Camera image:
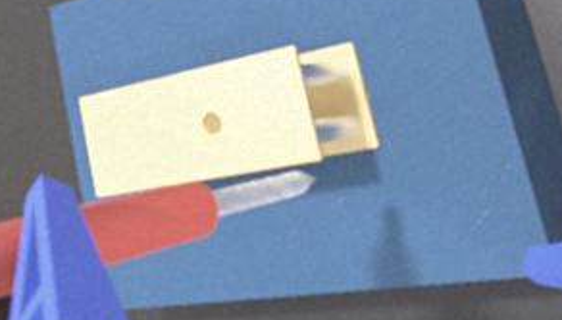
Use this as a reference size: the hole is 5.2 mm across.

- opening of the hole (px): [211, 123]
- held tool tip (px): [313, 178]
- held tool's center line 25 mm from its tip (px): [247, 195]
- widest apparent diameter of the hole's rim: 25 px
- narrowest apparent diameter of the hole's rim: 20 px

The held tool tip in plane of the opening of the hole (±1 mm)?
no
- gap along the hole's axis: 6.5 mm
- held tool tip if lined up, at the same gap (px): [195, 126]
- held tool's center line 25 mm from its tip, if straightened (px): [247, 195]
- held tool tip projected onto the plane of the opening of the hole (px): [328, 174]

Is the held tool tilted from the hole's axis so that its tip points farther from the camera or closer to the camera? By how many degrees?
0.1° closer

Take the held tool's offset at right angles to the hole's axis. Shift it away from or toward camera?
Away

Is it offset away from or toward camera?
Toward

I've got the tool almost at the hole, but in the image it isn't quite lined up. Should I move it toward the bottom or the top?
top

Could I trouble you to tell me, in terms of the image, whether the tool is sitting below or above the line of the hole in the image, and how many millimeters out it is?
Below, 14.6 mm
